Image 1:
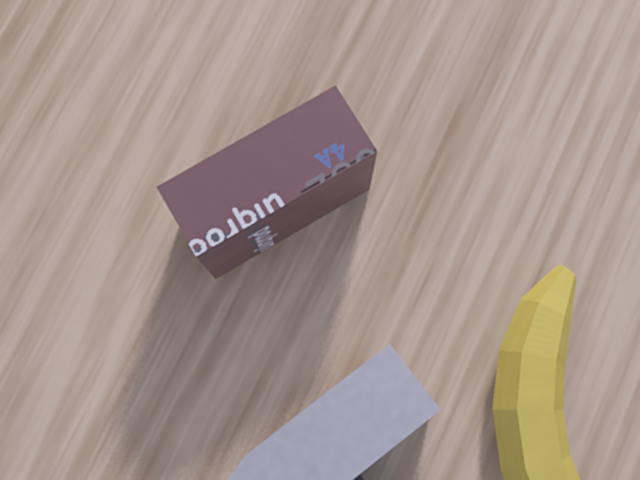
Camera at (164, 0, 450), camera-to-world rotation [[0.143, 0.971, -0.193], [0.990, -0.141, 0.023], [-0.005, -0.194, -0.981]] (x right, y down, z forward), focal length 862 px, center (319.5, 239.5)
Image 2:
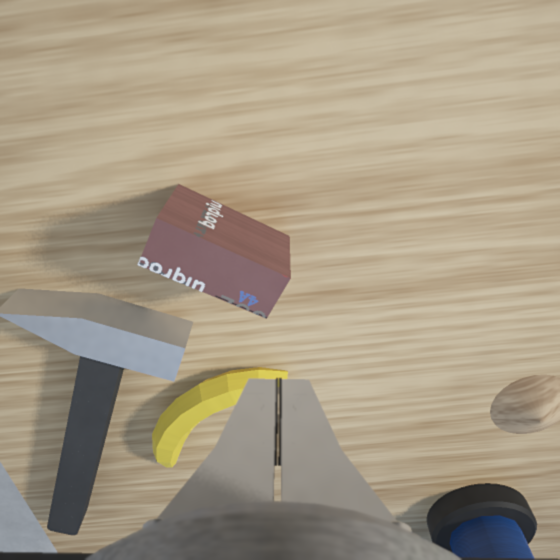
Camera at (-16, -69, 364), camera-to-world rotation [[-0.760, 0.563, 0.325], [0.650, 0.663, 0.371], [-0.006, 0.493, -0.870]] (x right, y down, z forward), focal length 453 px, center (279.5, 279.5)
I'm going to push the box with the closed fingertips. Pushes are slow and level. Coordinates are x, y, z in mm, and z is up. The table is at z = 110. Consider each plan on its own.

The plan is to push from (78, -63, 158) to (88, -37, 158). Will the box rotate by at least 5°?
Yes.

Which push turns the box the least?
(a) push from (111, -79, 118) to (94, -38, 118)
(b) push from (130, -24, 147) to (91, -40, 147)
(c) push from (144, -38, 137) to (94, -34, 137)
(a)
